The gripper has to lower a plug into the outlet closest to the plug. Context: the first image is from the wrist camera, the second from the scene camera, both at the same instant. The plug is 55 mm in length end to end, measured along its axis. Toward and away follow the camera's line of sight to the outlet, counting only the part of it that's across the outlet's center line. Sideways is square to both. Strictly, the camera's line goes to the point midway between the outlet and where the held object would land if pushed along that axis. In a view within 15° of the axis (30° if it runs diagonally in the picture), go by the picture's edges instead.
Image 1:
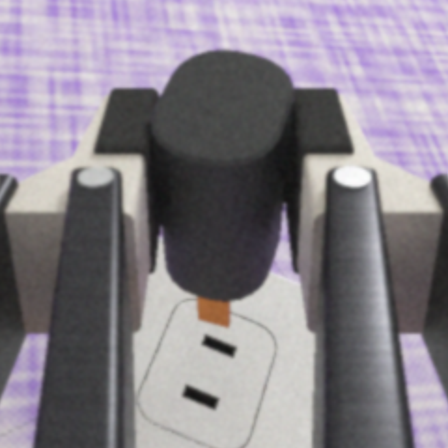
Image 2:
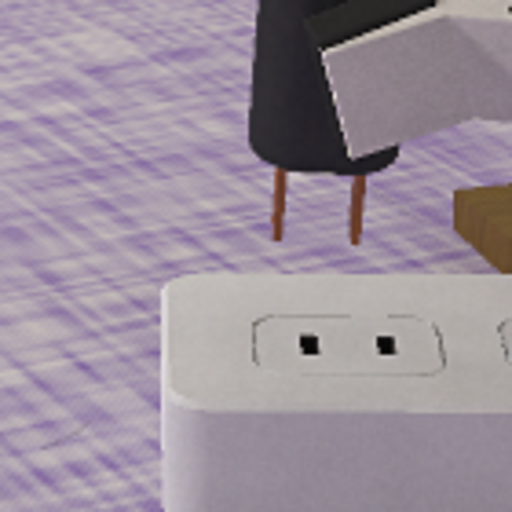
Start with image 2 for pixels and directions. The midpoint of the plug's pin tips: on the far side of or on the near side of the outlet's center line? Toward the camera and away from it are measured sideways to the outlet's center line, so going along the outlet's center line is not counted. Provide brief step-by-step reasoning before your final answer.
Image 2: tip at x=315, y=234, outlet at x=347, y=345
Image 1: tip at x=223, y=294, outlet at x=210, y=371
Let g be the gap along the axis, d the offset away from image 2's camera, and s the offset to the right in image 2
s ≈ -5.4 mm
In image 2 it looks 17.6 mm out along the axis: 0.92 g + 0.39 d = 17.6
In image 1 it looks -4.2 mm across the axis (right is positive): 1.0 d + 0.03 s = -4.2
Solving: g = 20.8 mm, d = -4.0 mm
Answer: Near side

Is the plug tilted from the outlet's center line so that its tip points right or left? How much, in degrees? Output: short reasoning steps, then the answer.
Tip at x=315, y=234
30 mm back along its center line: x=328, y=76
If it were straight, that would be at x=316, y=59
The difference has a component of 13.1 px right
At about 6.23 px/mm, that's 13.1 / 6.23 = 2.1 mm
Its upper end leans asin(2.1 / 30) = 4° that way, so its tip points left
Answer: Left, 4°

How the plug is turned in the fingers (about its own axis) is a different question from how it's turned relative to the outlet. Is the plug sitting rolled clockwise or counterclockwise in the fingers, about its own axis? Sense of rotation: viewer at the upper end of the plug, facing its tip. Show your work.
Across its tip, its midline runs from x=271, y=232 to x=358, y=236
Square in the fingers, that would run from x=274, y=239 to x=355, y=229
So it's rolled about 17° clockwise
Answer: Clockwise

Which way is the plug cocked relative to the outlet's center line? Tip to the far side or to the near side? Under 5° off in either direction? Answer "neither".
Far side

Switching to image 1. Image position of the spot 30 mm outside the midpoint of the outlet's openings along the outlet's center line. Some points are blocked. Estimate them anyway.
x=243, y=301

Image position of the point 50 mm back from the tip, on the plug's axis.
x=223, y=123

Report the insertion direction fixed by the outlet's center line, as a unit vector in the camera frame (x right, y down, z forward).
[-0.22, 0.66, 0.72]

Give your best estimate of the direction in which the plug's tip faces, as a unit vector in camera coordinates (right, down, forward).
[0.00, 0.68, 0.73]

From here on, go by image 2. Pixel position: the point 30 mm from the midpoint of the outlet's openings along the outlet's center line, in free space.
x=348, y=173

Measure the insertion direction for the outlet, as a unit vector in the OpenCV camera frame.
[0.01, 0.98, 0.18]

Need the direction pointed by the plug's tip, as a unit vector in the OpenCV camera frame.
[-0.03, 0.92, 0.39]

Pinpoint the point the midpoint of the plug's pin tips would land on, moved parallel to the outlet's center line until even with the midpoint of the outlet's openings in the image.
x=314, y=353

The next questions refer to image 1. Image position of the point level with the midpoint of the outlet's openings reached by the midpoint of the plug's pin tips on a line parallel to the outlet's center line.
x=203, y=342
